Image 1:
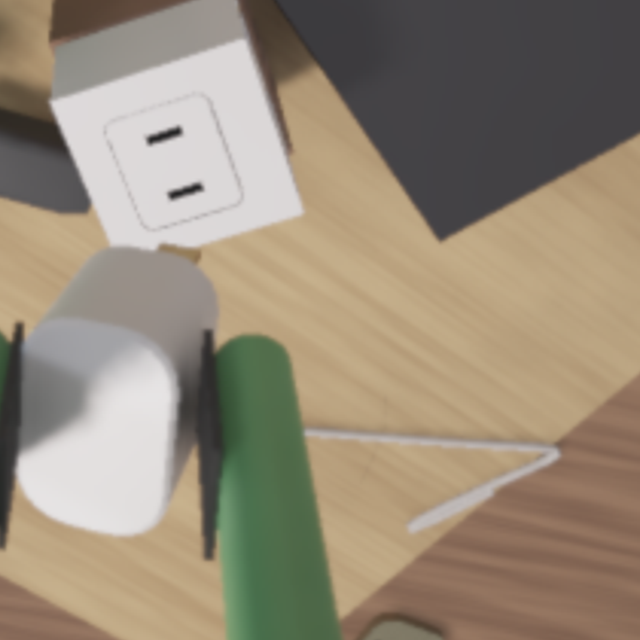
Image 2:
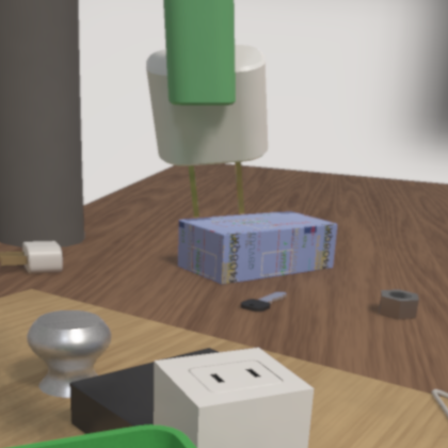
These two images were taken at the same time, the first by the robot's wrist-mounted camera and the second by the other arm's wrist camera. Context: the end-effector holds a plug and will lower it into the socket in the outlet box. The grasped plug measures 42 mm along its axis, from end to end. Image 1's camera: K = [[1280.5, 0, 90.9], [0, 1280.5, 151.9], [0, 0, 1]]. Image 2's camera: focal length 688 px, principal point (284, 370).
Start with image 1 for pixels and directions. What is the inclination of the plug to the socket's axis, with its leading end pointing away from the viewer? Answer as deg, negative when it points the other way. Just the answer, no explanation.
10
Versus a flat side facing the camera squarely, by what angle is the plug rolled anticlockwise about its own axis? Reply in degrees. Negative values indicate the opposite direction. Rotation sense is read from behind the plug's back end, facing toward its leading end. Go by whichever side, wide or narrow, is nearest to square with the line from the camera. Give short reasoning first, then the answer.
Across its leading end, its midline runs from (157, 283) to (198, 291)
Square to the camera, that would run from (159, 276) to (196, 298)
So it's rolled about 23° anticlockwise
Final answer: 23
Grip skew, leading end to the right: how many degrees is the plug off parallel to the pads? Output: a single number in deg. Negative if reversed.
16
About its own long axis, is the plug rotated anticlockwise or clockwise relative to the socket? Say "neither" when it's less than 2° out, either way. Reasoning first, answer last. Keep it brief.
Across its leading end, its midline runs from (157, 283) to (198, 291)
Matched to the socket, that would run from (158, 290) to (197, 284)
So it's rolled about 22° clockwise
Final answer: clockwise
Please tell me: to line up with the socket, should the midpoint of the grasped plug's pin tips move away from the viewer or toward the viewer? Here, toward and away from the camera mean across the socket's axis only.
away
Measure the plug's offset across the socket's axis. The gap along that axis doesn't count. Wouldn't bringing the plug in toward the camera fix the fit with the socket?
No
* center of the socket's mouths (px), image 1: (175, 163)
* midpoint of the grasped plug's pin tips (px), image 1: (177, 287)
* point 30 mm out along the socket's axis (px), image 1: (183, 250)
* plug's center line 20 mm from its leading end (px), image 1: (141, 349)
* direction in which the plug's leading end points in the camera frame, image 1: [0.31, -0.32, 0.89]
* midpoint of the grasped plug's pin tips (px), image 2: (218, 211)
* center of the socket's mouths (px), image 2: (235, 375)
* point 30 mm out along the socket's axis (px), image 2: (240, 284)
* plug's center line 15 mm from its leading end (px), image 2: (214, 161)
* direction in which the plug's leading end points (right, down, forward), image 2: [0.02, 0.76, 0.65]
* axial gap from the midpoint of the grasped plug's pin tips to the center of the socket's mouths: 52.0 mm
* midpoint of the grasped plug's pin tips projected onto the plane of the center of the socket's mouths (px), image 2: (211, 378)
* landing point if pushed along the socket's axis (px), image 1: (164, 127)
